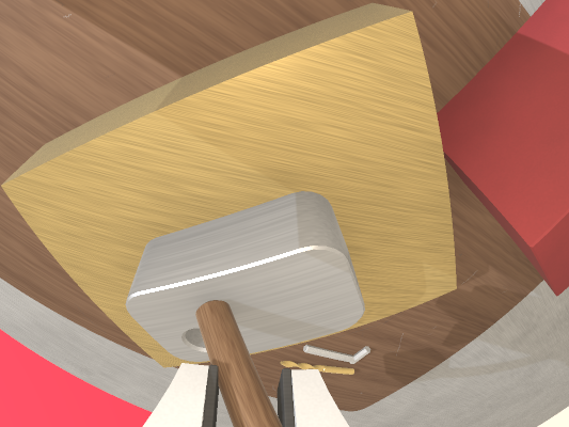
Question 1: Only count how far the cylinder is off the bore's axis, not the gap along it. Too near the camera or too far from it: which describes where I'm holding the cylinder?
Too near the camera.
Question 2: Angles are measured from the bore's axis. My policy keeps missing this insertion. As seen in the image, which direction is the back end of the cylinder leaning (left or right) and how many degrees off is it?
Right, 19 degrees
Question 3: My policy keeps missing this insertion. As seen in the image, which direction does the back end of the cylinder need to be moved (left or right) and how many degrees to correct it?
Left, 19 degrees
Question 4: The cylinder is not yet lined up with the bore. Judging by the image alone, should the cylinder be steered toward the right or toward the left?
Toward the left
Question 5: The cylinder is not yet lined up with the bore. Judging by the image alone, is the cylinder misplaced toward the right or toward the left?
Toward the right
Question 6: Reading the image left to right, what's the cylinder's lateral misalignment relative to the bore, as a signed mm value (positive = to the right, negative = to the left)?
+1.2 mm
